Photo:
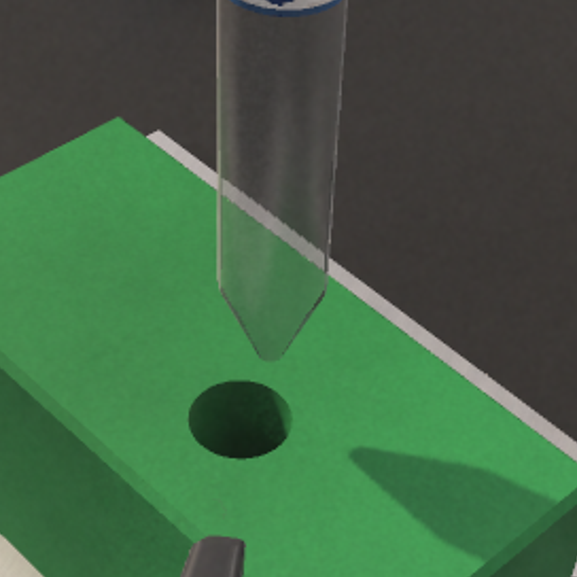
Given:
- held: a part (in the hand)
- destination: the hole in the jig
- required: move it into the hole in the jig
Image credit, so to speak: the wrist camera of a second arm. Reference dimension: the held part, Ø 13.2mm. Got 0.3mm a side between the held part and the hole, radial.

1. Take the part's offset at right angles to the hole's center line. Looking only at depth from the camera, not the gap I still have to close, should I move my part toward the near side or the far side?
Toward the near side.
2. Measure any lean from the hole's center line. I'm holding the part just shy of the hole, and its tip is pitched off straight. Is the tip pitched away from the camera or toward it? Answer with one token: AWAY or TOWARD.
TOWARD
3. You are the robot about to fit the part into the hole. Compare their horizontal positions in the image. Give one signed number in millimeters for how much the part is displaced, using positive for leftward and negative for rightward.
-3.6 mm
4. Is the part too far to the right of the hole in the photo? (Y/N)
Y
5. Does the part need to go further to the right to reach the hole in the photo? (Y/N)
N
